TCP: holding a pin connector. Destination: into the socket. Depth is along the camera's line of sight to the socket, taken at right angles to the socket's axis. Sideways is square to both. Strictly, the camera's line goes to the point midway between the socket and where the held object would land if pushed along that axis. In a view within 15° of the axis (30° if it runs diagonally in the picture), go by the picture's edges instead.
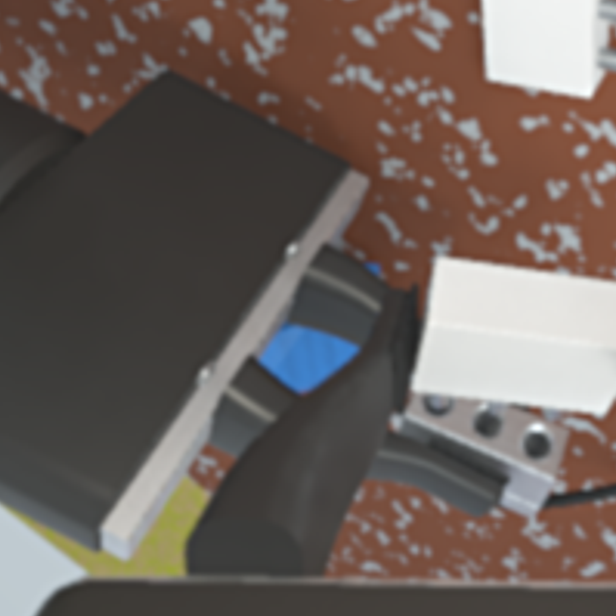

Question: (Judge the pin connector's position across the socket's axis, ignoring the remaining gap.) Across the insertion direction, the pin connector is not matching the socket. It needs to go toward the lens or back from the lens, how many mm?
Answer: Back from the lens, 2.9 mm.

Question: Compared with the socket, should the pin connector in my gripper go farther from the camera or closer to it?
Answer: It should go farther from the camera.

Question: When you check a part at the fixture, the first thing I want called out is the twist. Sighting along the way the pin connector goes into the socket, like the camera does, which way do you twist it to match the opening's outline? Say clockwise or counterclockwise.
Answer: clockwise
